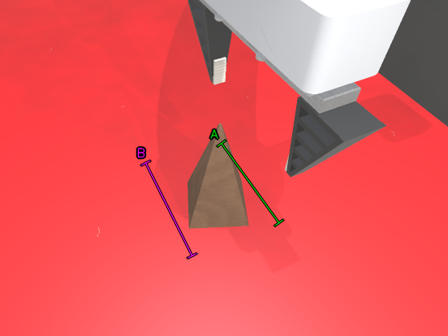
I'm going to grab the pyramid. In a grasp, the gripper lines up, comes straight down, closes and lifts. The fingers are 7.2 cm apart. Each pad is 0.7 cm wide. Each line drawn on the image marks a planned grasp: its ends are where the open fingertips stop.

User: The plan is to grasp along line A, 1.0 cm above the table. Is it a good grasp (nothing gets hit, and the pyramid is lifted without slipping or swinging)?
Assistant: No.
